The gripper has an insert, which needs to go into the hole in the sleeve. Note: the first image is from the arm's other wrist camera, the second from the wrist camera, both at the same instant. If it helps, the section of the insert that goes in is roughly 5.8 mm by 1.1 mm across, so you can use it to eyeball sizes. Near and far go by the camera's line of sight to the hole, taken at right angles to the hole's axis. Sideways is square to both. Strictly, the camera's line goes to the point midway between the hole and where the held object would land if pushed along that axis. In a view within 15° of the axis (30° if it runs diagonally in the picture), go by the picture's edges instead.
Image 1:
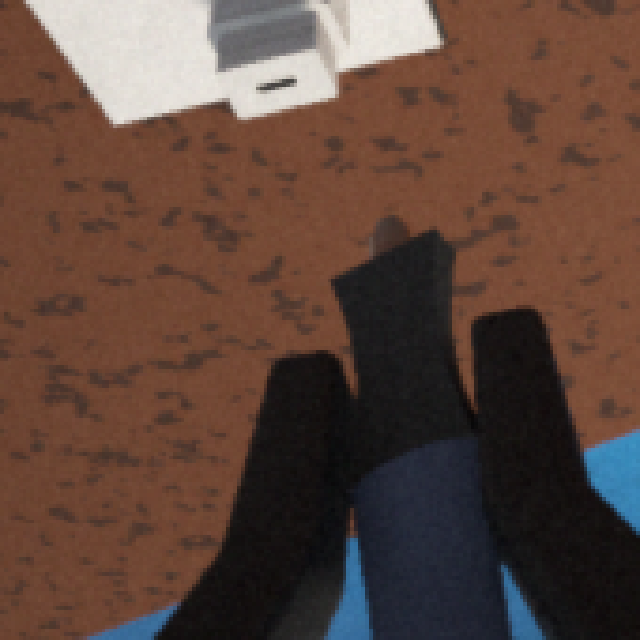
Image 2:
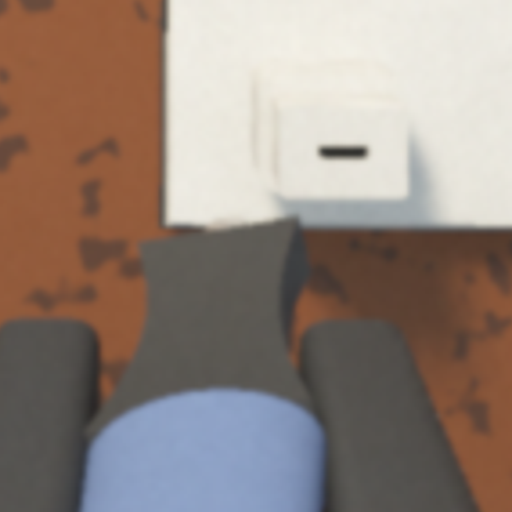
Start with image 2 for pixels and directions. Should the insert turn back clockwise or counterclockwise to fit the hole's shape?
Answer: clockwise
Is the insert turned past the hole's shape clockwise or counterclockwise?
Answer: counterclockwise
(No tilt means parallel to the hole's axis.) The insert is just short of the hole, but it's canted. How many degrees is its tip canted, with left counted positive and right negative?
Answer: -7°
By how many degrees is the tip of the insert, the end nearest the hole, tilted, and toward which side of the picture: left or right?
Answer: 7° to the right
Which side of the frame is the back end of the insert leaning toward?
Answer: Left
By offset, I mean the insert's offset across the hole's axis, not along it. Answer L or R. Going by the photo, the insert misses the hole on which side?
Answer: L
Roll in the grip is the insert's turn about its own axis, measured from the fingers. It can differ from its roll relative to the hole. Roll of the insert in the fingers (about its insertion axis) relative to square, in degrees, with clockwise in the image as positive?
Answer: -13°
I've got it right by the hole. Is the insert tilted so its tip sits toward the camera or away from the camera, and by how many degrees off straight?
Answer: Tip toward the camera, 4°
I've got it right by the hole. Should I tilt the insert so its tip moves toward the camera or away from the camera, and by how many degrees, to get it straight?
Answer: Tip away from the camera, 4°
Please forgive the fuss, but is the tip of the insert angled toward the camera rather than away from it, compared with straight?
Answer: Yes
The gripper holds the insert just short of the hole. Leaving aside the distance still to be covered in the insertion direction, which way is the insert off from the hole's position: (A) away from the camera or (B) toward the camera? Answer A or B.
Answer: B
